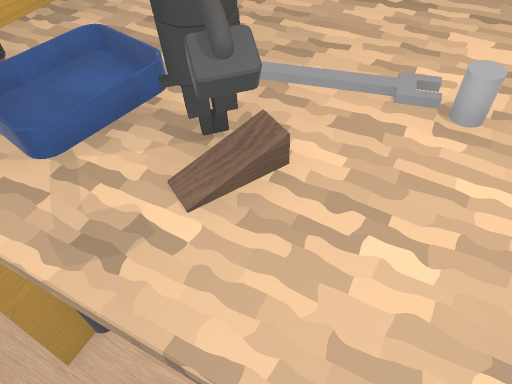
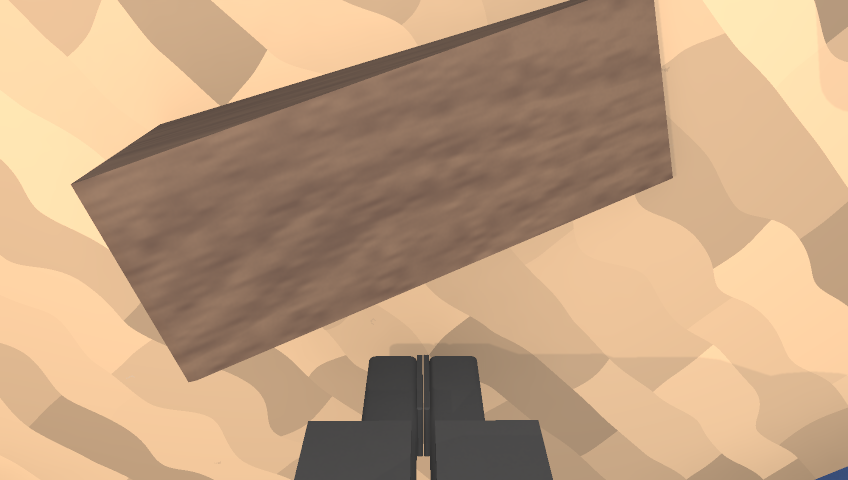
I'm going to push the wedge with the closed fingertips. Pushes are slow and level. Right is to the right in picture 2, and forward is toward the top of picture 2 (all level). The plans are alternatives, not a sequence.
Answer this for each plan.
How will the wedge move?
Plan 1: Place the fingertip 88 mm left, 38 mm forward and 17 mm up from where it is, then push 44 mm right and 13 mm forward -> It slides along with almost no turn.
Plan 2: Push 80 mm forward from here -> It slides, and turns counterclockwise by about 30° (seen from above).
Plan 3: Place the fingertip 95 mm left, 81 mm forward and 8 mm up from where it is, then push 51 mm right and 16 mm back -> It slides along with almost no turn.
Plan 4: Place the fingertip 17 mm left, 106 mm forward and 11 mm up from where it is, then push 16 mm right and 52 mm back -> It slides, and turns clockwise by about 30° (seen from above).
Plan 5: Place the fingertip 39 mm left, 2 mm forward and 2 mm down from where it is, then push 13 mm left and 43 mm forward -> It slides, and turns clockwise by about 25° (seen from above).
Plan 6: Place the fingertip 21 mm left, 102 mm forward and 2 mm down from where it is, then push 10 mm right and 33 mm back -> It slides, and turns clockwise by about 10° (seen from above).
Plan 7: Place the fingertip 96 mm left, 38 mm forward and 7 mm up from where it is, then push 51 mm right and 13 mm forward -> It slides along with almost no turn.
